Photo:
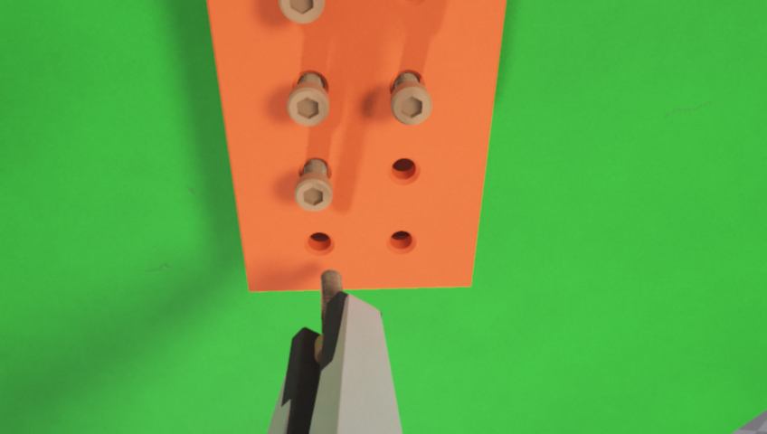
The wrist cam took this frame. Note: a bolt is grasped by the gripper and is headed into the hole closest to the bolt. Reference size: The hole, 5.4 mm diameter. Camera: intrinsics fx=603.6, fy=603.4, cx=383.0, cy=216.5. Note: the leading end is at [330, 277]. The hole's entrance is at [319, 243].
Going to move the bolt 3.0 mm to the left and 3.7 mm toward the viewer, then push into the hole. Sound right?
Not yet. Swing the bolt's back end 3° to the left and 4° away from the viewer, pivoting on its leading end. Then make that move, and slide it straight in.
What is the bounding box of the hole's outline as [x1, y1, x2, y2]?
[307, 234, 330, 253]
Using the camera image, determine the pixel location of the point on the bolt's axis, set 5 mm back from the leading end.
[331, 290]
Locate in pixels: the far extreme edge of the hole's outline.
[319, 253]
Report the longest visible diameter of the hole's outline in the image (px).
23
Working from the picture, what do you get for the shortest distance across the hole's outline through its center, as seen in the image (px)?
18
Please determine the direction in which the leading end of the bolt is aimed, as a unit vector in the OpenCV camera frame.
[-0.11, -0.51, 0.86]
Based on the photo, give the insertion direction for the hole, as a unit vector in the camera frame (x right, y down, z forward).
[-0.05, -0.56, 0.83]
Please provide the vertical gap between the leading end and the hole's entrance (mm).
7.6
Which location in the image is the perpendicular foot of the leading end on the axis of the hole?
[318, 264]
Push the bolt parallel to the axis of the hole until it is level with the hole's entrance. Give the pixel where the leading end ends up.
[331, 256]
